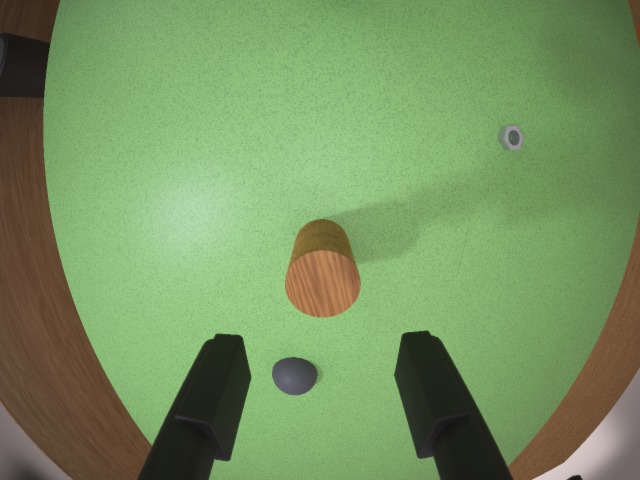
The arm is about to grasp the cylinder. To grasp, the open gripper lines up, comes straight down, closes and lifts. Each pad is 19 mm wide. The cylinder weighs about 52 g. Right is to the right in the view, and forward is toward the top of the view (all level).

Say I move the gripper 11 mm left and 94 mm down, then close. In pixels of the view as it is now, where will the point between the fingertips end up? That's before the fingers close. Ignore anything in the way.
[304, 258]

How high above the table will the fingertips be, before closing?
32 mm

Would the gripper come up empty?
Yes

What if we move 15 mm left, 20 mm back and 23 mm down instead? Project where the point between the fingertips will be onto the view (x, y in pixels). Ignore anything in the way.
[288, 356]

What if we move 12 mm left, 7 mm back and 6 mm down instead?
[289, 362]
